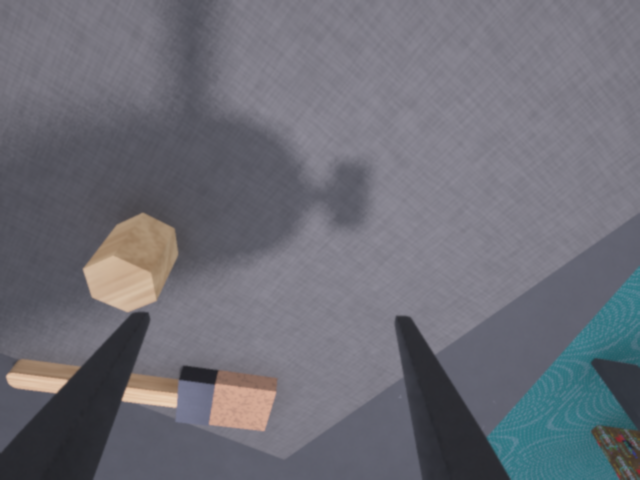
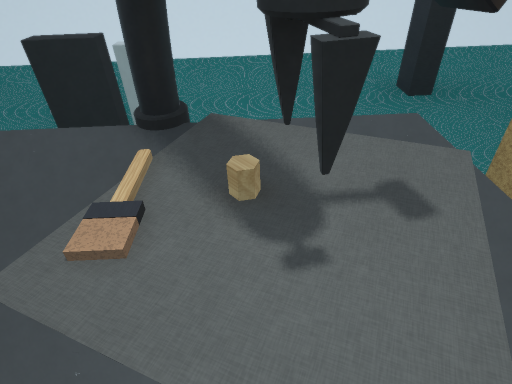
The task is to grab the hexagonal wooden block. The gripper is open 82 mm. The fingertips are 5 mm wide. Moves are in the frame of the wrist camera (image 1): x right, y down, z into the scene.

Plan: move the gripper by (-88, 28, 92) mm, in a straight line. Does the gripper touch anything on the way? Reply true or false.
false

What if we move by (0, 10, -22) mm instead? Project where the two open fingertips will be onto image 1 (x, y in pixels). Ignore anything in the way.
(115, 365) and (409, 368)

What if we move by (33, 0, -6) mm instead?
(244, 319) and (498, 322)

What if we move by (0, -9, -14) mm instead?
(129, 294) and (403, 299)

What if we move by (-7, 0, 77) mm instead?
(200, 287) and (355, 290)

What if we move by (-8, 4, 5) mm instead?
(134, 324) and (370, 328)

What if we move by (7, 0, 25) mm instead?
(195, 303) and (401, 306)

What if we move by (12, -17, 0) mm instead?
(185, 264) and (429, 268)

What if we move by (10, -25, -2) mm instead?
(177, 241) and (425, 246)
